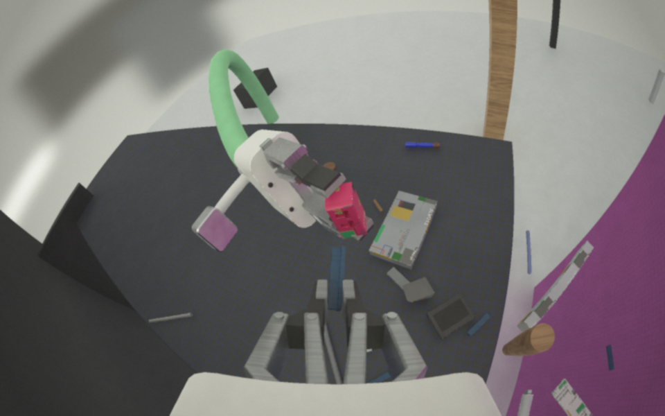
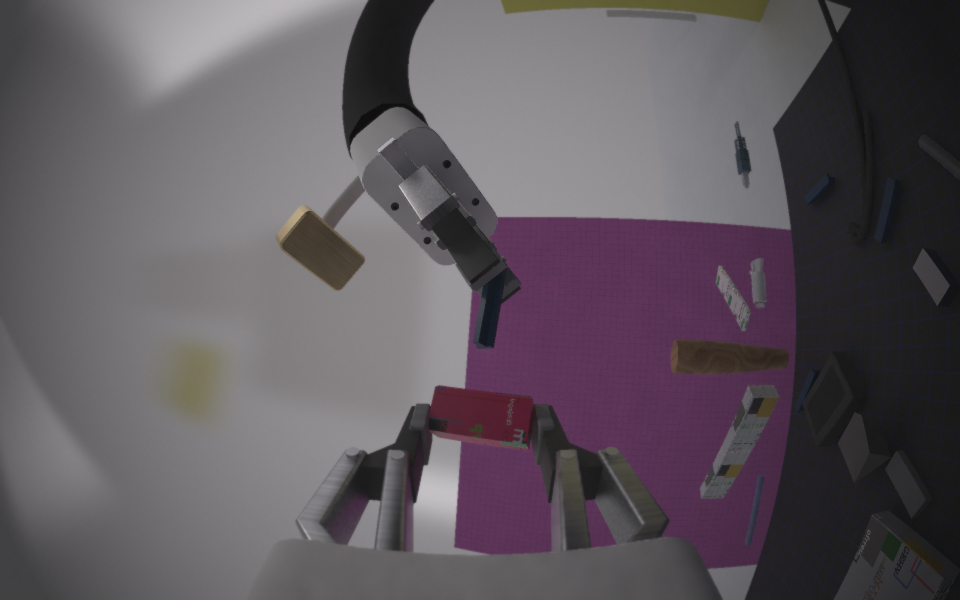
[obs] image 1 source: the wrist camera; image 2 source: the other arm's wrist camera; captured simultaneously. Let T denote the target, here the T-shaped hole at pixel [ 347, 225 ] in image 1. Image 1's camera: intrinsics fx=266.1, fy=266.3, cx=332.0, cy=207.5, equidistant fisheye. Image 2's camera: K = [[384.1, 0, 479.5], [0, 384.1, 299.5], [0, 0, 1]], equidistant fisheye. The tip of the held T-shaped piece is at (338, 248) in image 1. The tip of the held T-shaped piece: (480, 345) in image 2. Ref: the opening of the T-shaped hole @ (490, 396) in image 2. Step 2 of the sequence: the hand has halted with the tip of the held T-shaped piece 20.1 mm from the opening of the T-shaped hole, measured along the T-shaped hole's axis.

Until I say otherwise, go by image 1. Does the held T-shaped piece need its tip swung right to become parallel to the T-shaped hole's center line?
No
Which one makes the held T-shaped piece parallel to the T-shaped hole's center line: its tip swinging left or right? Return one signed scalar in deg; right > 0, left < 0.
-4
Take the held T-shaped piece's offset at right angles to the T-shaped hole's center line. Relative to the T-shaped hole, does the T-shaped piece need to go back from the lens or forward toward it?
Back from the lens, 5 mm.
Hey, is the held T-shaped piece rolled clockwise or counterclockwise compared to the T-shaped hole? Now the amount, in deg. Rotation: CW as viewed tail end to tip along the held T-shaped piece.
Clockwise, 25°
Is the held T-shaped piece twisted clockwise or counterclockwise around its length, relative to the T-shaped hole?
Clockwise
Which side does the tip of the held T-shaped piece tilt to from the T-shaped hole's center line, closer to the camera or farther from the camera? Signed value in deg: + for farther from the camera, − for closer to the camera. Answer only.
-1
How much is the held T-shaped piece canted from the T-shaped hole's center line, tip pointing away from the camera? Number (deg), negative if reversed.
-1
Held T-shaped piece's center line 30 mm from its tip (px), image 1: (335, 294)
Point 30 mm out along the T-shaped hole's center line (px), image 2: (502, 330)
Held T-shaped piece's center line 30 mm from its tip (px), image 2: (492, 282)
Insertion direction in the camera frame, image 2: [-0.18, 0.86, -0.47]
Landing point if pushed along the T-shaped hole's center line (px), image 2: (472, 391)
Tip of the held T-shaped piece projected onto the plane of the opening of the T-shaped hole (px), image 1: (338, 220)
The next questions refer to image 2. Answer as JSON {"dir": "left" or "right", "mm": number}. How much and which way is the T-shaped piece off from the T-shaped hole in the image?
{"dir": "left", "mm": 8}
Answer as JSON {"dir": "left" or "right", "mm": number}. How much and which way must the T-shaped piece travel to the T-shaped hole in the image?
{"dir": "right", "mm": 8}
